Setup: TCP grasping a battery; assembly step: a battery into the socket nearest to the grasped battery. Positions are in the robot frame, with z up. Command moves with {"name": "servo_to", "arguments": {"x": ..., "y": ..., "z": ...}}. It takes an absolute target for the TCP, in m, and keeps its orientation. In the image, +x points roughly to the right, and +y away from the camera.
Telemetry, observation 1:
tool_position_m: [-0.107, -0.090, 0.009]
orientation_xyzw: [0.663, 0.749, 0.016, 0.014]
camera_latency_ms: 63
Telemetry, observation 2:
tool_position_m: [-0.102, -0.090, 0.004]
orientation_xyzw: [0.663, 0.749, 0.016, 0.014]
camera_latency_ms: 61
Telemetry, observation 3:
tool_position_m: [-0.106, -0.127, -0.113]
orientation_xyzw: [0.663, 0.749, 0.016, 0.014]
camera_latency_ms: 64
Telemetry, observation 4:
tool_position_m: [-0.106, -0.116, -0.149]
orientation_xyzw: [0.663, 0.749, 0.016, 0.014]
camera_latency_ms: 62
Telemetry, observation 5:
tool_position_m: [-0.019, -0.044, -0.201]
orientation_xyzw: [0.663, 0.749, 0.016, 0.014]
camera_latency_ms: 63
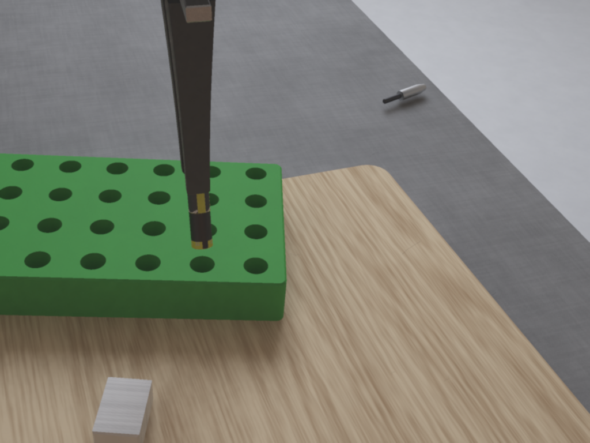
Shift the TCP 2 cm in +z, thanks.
{"name": "servo_to", "arguments": {"x": -0.019, "y": -0.044, "z": -0.181}}
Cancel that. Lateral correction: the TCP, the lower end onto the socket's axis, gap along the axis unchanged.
{"name": "servo_to", "arguments": {"x": -0.019, "y": -0.039, "z": -0.201}}
